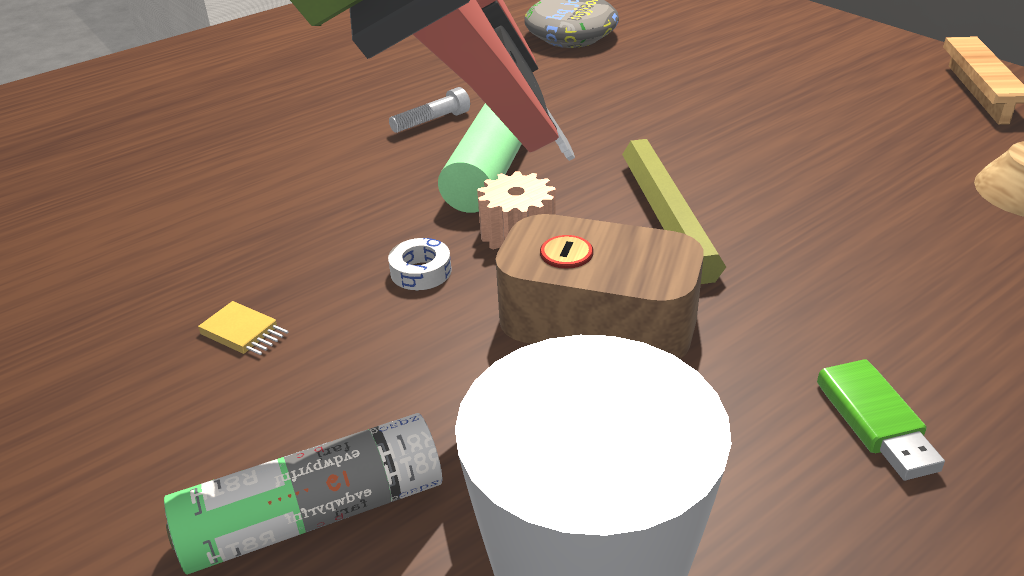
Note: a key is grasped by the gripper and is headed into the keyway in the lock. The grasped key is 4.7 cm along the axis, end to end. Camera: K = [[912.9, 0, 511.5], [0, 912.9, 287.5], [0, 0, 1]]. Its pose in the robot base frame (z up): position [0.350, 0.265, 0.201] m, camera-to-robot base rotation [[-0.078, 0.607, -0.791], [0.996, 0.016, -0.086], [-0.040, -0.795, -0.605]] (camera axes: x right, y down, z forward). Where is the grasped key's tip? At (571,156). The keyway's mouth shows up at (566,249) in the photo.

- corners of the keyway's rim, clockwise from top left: (566,241), (573,242), (566,257), (559,256)
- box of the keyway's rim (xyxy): [559, 241, 573, 257]
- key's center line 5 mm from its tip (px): (564,146)
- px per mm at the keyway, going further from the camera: 1.7
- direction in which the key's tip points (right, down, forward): [0.45, 0.52, 0.72]
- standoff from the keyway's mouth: 34.8 mm
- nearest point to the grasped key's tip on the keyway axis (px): (566,156)
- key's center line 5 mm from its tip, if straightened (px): (571,142)
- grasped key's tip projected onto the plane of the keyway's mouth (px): (571,249)
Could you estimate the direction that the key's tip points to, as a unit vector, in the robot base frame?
[-0.29, 0.40, -0.87]
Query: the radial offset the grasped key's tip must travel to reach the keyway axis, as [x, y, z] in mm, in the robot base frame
[-0.3, -1.6, 0.0]
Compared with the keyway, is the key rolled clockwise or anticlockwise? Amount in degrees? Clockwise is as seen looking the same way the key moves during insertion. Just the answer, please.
anticlockwise, 24°
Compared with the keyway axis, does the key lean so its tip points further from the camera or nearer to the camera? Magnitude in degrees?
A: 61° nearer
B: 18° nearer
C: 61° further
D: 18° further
D
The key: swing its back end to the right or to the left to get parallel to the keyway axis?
right
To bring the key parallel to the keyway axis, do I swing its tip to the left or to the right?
left
